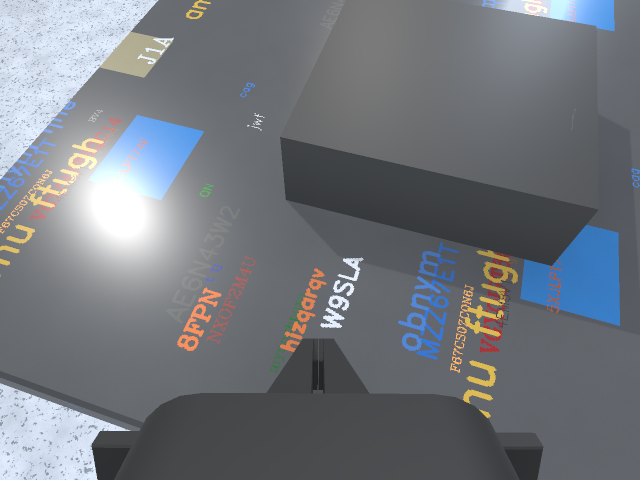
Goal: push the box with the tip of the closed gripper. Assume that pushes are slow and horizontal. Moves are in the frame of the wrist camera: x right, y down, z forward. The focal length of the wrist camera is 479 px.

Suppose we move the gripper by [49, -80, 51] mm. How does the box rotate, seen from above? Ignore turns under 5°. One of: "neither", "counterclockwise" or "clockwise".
neither
